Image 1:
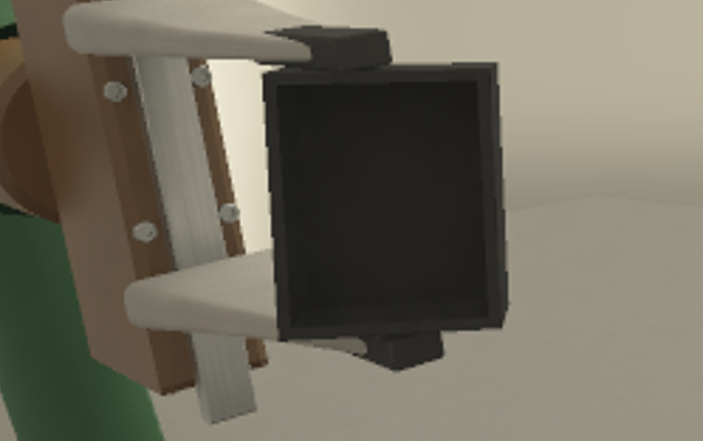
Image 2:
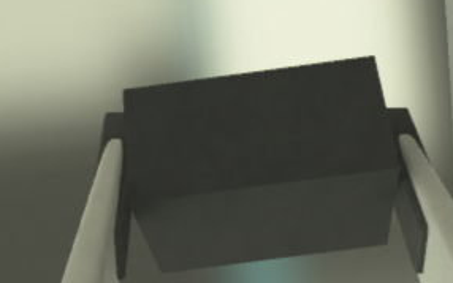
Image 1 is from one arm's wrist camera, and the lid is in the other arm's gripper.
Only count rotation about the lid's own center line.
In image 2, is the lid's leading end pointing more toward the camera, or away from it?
Away
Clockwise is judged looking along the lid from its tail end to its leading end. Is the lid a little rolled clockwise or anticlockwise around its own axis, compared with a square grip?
Anticlockwise
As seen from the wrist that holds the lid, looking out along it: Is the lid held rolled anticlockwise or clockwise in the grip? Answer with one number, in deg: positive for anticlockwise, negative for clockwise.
6
